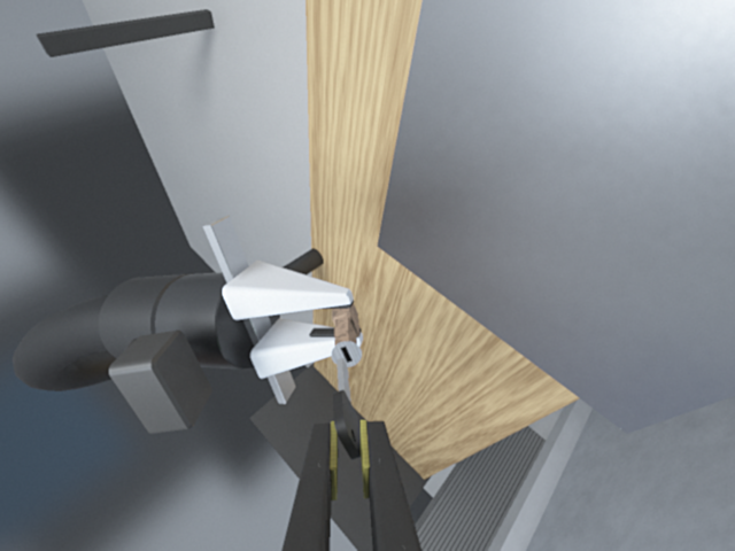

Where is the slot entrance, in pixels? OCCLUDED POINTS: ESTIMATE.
x=346, y=354

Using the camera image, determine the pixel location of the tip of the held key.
x=342, y=361

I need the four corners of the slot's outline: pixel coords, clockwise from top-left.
x=340, y=347, x=345, y=345, x=352, y=360, x=347, y=362

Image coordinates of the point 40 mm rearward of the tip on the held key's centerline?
x=349, y=442

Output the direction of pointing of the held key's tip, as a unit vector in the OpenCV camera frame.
[-0.12, -0.42, 0.90]

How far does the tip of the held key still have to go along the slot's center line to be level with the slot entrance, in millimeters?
13.5 mm

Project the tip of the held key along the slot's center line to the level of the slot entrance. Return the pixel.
x=342, y=343

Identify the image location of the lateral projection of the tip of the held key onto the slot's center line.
x=346, y=372

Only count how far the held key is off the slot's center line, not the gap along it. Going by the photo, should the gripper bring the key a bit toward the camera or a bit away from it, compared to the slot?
A bit away from the camera, 5.8 mm.

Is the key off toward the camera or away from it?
toward

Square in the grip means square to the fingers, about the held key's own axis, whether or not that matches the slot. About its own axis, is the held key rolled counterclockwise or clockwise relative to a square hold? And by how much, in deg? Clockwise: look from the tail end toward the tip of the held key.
counterclockwise, 20°

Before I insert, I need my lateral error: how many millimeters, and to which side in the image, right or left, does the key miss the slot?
1.7 mm, left

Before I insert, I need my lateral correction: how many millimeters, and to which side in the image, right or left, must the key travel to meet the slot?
1.7 mm, right

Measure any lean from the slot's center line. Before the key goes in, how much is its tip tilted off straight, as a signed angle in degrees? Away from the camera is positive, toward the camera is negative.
-3°

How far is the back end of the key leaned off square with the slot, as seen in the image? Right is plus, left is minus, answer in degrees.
3°
